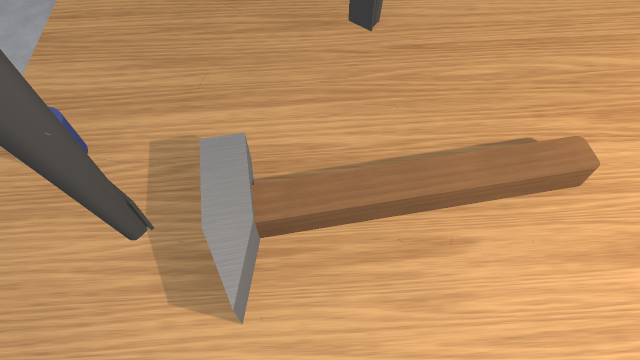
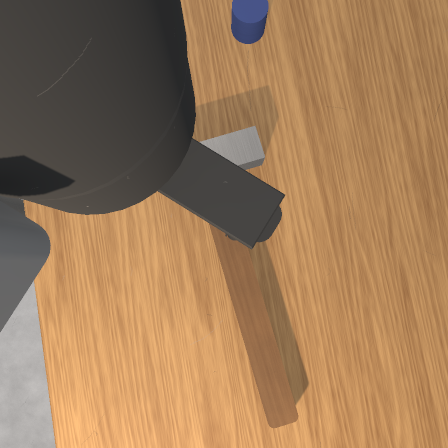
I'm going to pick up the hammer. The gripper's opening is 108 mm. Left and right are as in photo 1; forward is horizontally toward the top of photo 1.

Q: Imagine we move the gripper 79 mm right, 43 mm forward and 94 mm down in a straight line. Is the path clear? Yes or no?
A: Yes
